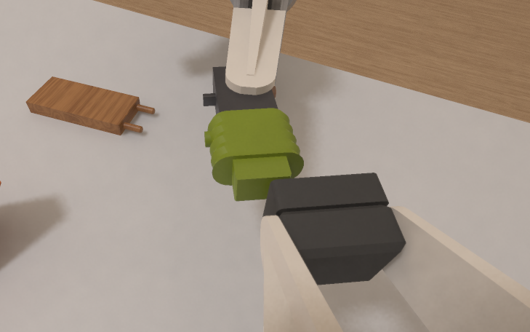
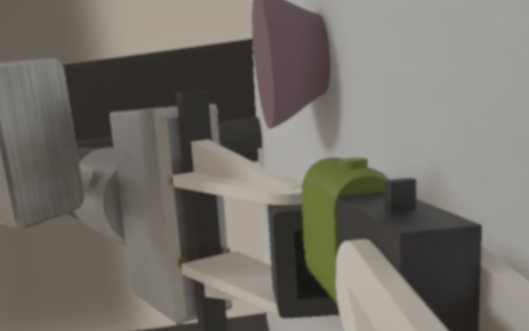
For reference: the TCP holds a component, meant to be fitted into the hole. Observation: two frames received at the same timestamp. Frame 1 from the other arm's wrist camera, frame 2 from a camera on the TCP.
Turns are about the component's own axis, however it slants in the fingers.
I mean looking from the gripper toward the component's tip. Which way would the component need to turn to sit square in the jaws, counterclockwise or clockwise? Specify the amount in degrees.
counterclockwise, 0.6°
